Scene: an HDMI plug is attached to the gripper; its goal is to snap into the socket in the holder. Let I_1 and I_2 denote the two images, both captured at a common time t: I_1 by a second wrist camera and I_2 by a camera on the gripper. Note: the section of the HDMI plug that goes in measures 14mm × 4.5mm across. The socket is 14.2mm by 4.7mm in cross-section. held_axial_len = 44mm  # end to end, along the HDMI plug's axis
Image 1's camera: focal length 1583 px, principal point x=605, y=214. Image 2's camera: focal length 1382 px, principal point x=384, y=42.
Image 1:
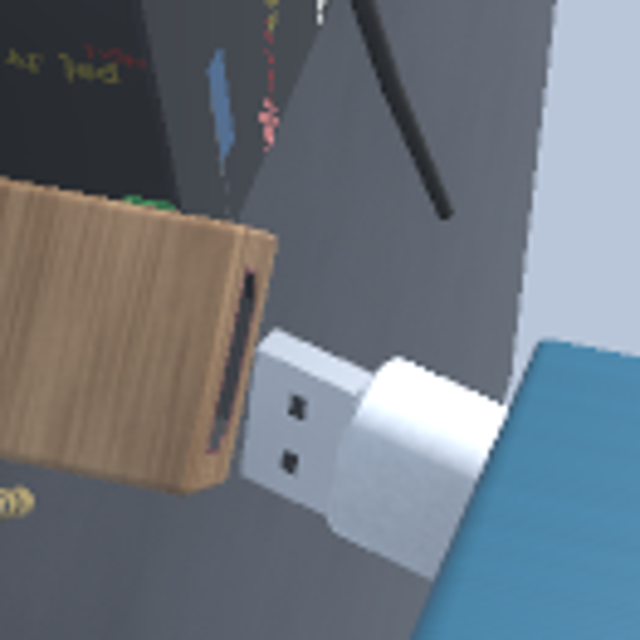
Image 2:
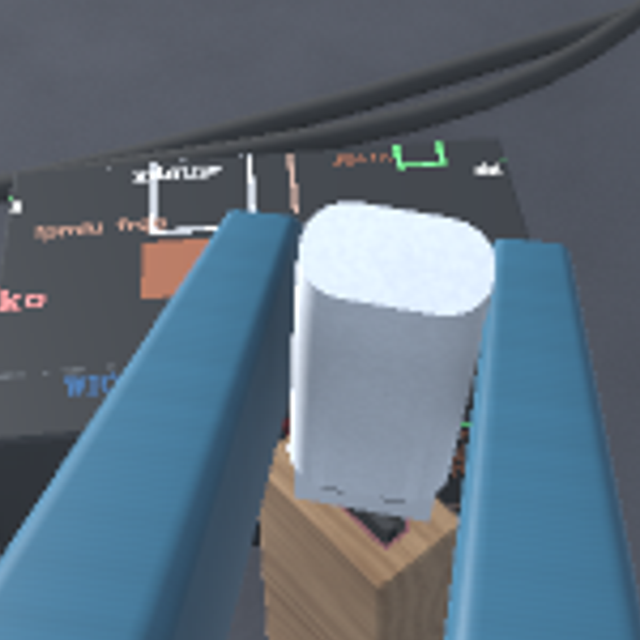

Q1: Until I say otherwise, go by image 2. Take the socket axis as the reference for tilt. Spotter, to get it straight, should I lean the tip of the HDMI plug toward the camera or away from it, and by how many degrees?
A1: Toward the camera, 14°
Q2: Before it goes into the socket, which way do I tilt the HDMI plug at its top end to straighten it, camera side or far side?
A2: Far side
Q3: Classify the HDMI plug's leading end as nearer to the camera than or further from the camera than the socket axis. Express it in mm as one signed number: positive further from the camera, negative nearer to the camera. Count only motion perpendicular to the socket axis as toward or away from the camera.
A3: -2.2
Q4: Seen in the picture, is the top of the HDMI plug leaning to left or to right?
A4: right
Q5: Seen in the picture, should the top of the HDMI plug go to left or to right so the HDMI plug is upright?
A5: left
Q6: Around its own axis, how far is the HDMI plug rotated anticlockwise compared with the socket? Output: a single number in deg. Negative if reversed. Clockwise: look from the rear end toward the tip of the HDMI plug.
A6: +39
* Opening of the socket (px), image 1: x=234, y=360
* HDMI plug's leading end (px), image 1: x=261, y=395
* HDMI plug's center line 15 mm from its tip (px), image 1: x=428, y=475
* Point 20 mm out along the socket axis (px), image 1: x=478, y=409
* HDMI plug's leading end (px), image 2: x=364, y=490
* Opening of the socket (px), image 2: x=356, y=490
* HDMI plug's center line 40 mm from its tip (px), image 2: x=393, y=284
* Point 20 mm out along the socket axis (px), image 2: x=355, y=359
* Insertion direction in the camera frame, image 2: [-0.01, 0.82, 0.57]
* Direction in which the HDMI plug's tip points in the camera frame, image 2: [-0.07, 0.66, 0.75]
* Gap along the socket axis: 2.9 mm
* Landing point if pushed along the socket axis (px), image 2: x=364, y=507
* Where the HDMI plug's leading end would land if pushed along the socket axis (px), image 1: x=226, y=388
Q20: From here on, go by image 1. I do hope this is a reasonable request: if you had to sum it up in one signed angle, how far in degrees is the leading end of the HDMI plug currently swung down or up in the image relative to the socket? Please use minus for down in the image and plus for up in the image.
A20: +13°
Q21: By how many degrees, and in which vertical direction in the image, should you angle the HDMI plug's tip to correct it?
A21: 13° down
